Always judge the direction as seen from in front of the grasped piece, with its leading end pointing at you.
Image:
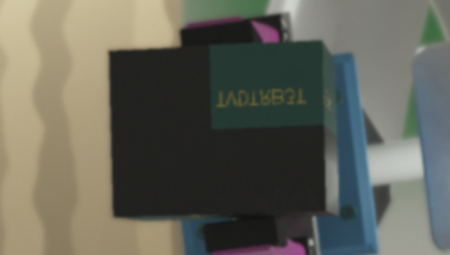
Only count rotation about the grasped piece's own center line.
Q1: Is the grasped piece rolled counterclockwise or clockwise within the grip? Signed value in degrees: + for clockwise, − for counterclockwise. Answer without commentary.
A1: +6
